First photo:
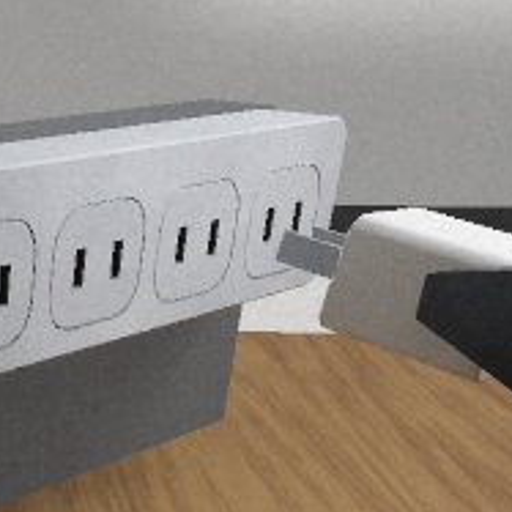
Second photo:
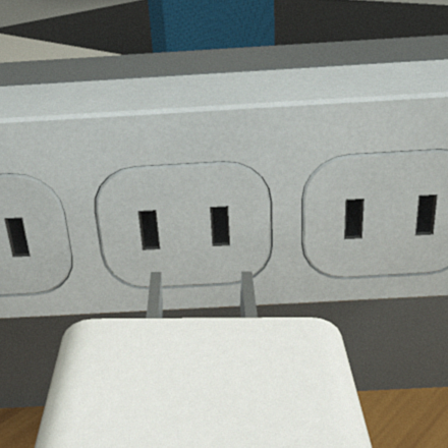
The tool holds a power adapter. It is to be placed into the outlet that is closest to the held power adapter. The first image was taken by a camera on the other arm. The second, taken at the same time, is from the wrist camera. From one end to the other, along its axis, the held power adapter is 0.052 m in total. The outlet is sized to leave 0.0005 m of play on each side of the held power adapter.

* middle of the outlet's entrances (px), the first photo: (197, 241)
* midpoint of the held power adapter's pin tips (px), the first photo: (295, 242)
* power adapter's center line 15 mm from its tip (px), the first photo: (358, 263)
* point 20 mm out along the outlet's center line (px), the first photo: (276, 255)
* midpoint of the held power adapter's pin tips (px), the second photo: (201, 286)
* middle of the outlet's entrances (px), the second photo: (184, 228)
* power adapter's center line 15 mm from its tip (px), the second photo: (202, 369)
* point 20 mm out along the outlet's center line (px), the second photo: (180, 293)
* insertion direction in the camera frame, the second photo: [0.00, -0.40, 0.92]
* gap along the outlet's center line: 22 mm
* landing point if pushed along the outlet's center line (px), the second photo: (201, 214)
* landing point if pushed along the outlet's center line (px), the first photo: (207, 227)
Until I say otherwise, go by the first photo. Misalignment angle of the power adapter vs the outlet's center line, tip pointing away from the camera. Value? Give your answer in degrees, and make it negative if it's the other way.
-1.5
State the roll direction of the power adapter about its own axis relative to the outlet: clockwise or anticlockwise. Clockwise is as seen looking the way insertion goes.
clockwise
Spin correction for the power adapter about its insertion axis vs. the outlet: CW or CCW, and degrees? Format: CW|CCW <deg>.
CCW 3.5
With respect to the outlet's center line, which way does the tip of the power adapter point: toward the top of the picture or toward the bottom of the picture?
up
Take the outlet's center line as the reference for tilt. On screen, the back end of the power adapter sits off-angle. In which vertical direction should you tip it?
Up
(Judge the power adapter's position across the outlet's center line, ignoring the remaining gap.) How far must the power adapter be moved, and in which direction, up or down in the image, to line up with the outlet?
3 mm down
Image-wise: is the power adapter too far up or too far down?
Too far up
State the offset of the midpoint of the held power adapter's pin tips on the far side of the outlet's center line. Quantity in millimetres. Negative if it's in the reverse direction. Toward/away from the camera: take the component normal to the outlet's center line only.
3
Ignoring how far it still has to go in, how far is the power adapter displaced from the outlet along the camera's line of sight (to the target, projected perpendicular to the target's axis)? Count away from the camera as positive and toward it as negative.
+3 mm
